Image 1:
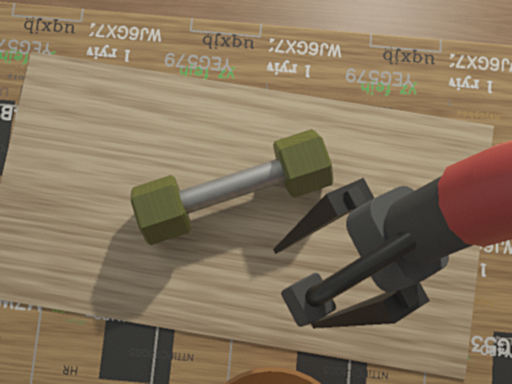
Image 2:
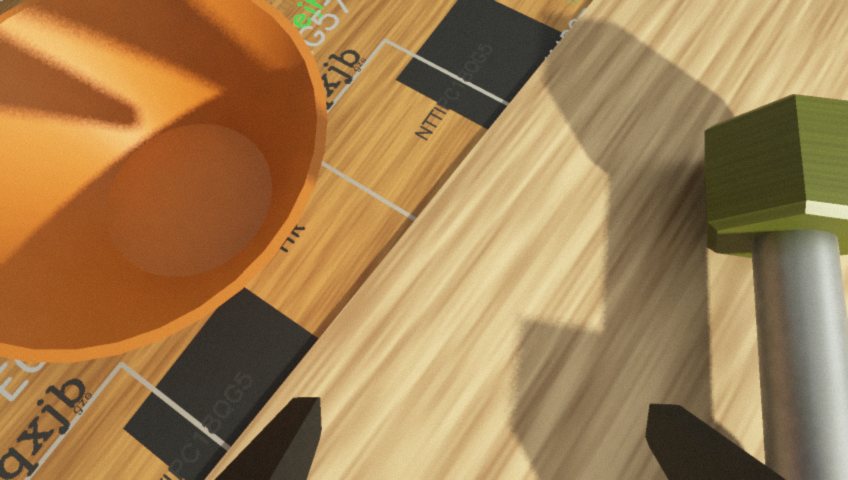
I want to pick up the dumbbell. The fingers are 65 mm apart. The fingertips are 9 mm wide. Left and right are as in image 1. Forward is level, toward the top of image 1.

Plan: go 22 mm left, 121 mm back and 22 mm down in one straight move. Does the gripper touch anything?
No.
